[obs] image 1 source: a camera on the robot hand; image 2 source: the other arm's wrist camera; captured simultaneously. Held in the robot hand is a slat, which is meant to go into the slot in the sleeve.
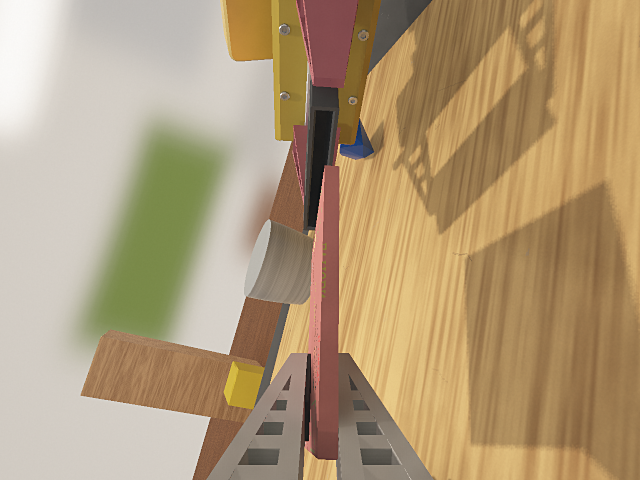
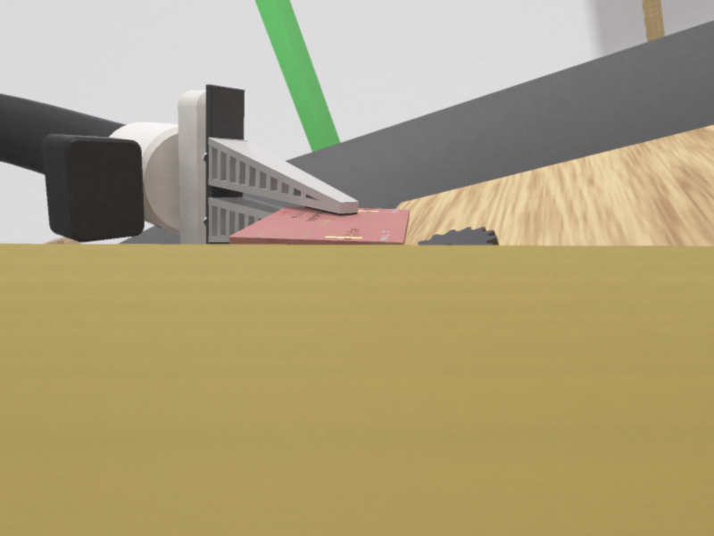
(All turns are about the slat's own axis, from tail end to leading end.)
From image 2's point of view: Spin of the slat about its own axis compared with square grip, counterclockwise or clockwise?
counterclockwise

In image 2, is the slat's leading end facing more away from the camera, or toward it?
toward

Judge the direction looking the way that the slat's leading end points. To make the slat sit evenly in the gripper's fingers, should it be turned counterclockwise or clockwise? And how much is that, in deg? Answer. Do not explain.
counterclockwise, 4.4 deg
